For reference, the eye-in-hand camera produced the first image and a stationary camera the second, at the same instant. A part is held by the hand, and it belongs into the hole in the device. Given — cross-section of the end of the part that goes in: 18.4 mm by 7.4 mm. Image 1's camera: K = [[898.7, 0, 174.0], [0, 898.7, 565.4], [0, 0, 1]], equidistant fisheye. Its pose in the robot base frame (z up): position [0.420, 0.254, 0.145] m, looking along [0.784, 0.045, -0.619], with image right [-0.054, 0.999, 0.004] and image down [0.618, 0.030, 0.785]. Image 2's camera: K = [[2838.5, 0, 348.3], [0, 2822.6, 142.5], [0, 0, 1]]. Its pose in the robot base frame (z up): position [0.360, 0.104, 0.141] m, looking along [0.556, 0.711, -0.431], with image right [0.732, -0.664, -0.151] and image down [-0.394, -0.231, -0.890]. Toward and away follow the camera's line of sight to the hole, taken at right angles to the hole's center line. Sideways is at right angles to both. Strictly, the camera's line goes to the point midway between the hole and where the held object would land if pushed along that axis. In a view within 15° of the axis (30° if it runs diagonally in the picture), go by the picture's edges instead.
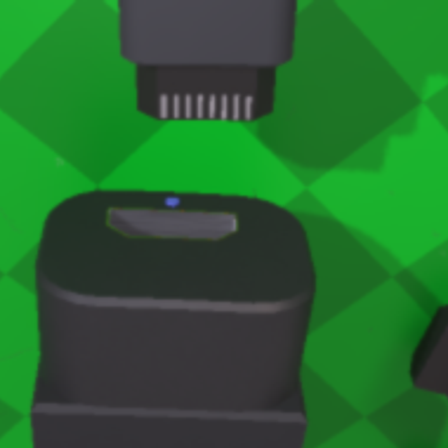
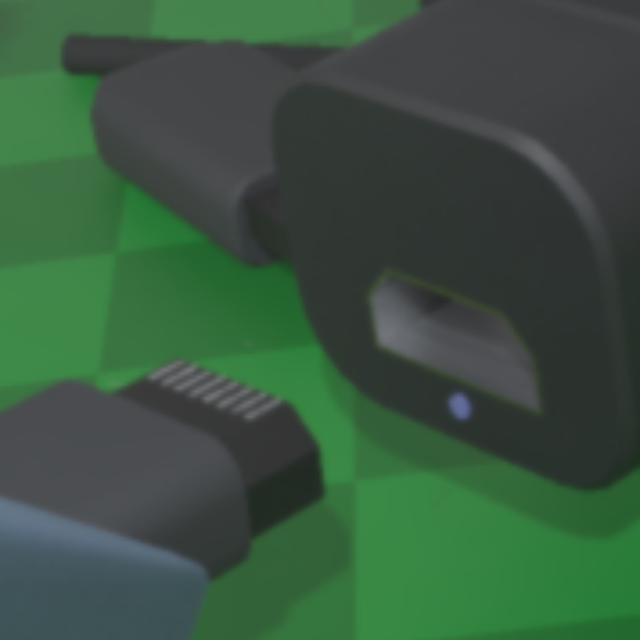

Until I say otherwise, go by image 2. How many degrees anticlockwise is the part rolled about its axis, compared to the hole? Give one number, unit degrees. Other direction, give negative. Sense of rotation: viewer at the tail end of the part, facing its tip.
0
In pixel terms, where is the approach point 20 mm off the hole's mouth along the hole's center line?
[265, 447]
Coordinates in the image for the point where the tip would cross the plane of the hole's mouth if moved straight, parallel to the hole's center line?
[420, 313]
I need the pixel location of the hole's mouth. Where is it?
[450, 335]
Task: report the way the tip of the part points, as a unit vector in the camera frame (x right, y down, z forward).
[0.70, -0.34, 0.62]
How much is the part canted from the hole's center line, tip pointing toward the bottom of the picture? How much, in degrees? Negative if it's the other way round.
1
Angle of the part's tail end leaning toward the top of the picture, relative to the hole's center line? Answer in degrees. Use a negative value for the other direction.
1
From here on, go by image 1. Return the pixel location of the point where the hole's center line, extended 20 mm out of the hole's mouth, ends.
[180, 101]
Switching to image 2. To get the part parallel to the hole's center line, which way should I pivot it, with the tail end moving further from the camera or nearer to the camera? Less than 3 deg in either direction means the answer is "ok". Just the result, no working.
further
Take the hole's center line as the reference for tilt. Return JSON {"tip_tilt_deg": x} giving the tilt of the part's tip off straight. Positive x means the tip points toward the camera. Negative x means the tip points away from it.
{"tip_tilt_deg": -5}
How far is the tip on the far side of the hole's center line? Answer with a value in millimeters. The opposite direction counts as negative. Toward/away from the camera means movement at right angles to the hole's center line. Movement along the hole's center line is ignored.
2.1
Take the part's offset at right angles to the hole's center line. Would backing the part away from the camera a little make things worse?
Yes
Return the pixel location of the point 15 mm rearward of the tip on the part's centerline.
[94, 500]
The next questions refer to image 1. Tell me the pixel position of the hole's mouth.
[172, 223]
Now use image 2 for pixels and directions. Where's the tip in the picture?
[240, 419]
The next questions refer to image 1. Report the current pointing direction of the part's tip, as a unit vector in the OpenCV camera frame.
[0.00, 0.56, 0.83]
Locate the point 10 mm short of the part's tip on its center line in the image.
[206, 44]
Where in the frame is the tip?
[205, 109]
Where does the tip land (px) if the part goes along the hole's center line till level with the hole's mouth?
[195, 228]
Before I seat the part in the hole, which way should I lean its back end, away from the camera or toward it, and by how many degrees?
Away from the camera, by 4 degrees.
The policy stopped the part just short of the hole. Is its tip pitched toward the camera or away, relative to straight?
Its tip is pitched away from the camera.
